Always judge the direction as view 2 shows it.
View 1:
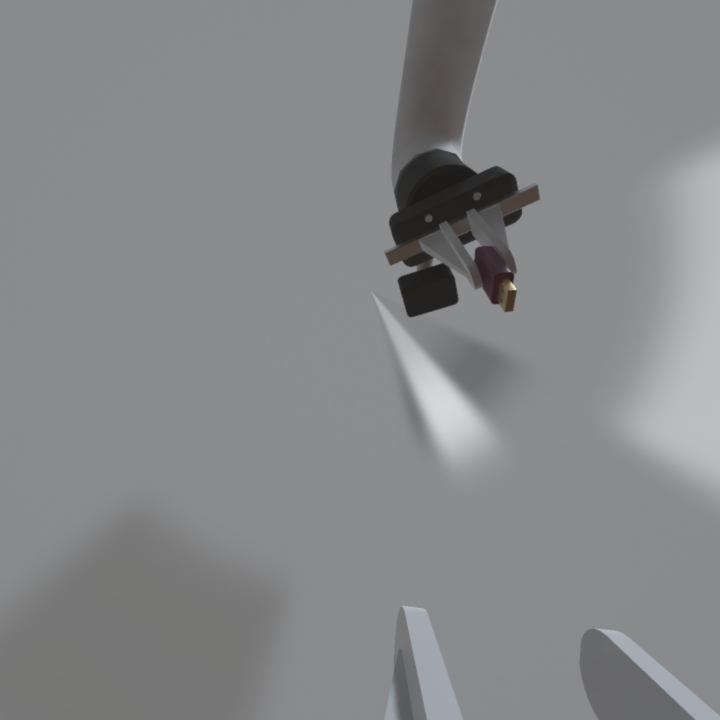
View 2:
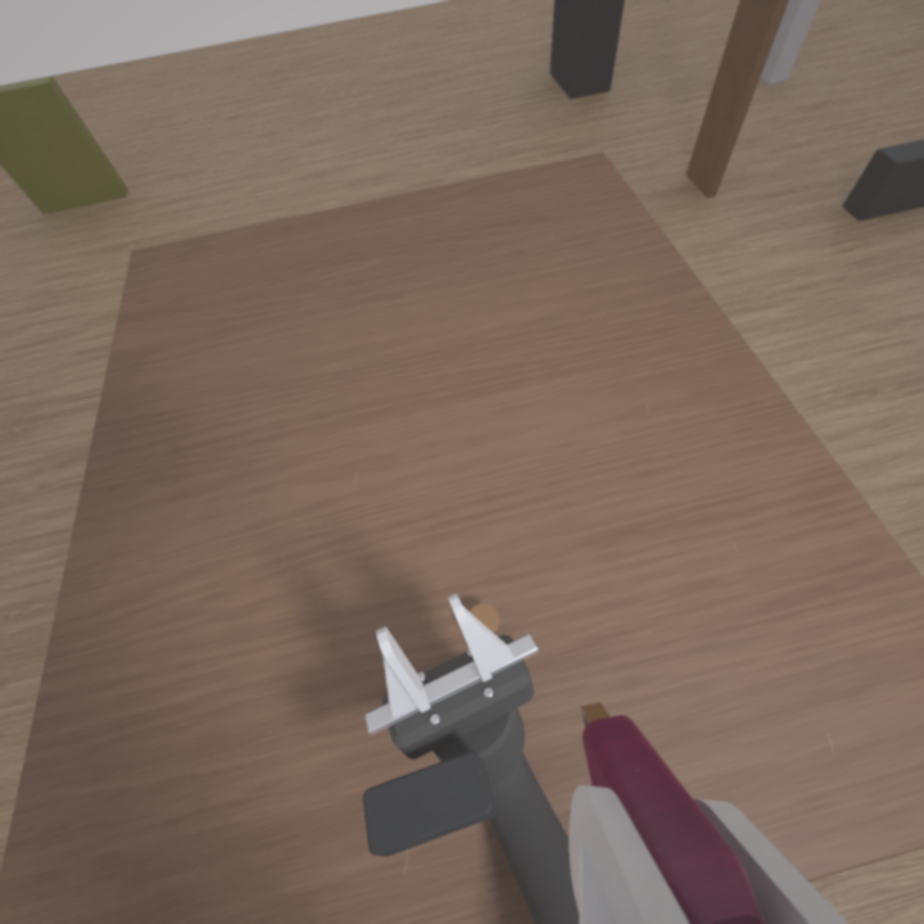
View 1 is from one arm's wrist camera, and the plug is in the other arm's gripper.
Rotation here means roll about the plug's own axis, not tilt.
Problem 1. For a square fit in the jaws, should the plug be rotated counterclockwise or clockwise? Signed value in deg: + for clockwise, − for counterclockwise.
18

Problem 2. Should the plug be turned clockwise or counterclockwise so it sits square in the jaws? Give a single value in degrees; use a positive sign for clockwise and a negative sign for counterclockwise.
18
